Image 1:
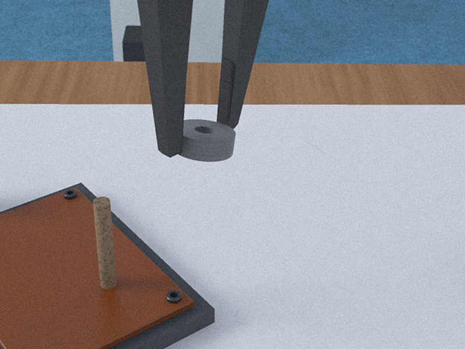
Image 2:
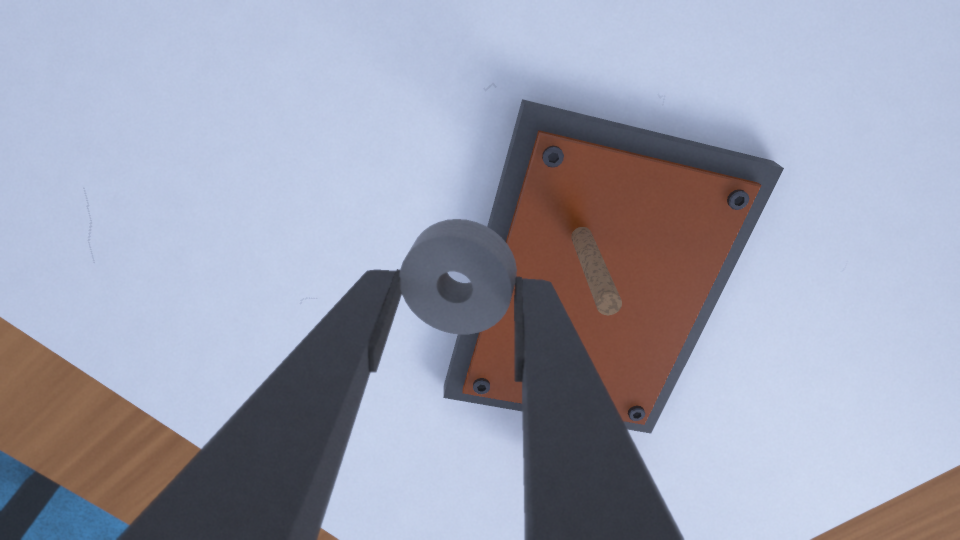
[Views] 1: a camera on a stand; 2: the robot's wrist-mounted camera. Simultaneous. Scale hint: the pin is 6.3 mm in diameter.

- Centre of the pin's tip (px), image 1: [101, 201]
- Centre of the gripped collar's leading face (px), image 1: [202, 150]
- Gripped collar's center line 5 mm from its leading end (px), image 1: [203, 137]
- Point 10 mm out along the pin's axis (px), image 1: [99, 178]
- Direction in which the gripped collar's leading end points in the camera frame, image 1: [-0.13, 0.91, 0.38]
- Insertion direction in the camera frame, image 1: [-0.02, 0.83, 0.55]
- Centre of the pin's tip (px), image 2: [609, 304]
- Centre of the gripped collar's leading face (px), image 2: [462, 267]
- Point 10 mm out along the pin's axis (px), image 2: [618, 327]
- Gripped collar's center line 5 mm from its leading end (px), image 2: [457, 279]
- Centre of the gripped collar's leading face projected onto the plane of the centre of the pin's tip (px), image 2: [462, 242]
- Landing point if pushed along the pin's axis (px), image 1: [202, 177]

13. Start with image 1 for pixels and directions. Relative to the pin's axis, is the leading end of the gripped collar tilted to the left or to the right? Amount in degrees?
Left, 7 degrees

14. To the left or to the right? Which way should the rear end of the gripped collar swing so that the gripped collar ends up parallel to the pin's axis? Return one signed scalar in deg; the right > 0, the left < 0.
-7

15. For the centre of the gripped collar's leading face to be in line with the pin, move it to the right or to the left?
Left

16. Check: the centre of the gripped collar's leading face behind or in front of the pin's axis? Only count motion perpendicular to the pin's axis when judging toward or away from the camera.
Behind

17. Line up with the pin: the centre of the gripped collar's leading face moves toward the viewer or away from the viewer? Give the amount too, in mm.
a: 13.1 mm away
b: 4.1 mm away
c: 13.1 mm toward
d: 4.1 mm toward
c

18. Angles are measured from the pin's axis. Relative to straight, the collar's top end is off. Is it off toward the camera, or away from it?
away

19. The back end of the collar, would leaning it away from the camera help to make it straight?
No
